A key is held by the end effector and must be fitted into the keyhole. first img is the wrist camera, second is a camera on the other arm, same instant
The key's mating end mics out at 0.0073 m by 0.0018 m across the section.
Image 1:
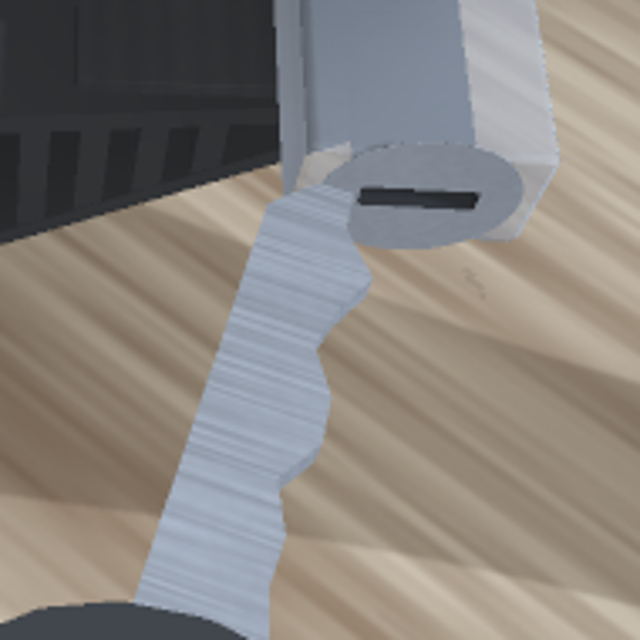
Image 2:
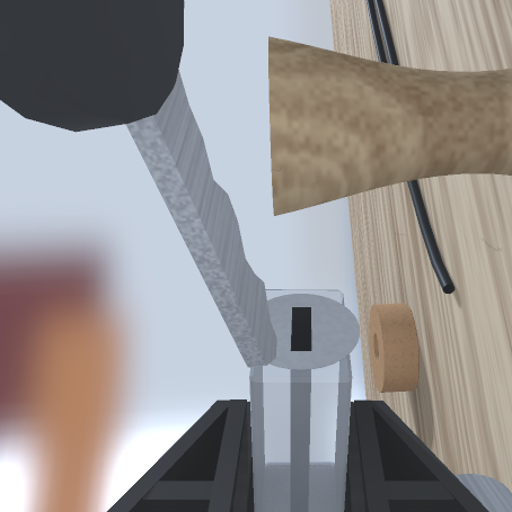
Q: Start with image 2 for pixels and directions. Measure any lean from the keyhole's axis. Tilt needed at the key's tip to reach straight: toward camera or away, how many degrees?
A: Toward, 17°
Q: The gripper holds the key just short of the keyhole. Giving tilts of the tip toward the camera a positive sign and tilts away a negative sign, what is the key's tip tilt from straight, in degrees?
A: -17°
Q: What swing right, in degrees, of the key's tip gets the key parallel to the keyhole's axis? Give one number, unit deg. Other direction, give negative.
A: -12
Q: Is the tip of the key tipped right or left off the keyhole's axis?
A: right
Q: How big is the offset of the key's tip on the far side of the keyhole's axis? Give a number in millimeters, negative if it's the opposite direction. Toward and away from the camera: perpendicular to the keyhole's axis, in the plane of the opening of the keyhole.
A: -6
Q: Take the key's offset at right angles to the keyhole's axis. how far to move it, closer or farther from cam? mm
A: farther, 6 mm
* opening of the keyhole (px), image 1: (418, 198)
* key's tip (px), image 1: (332, 198)
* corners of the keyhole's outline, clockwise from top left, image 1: (362, 185), (482, 192), (472, 210), (355, 204)
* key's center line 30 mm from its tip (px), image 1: (207, 617)
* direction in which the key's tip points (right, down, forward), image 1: [0.28, -0.66, 0.70]
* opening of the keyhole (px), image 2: (301, 328)
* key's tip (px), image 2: (267, 348)
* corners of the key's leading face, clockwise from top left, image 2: (259, 340), (277, 338), (275, 357), (257, 359)
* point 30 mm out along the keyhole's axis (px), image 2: (304, 64)
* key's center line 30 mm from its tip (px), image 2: (158, 100)
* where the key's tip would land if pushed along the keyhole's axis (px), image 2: (267, 367)
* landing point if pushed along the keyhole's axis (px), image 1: (330, 164)
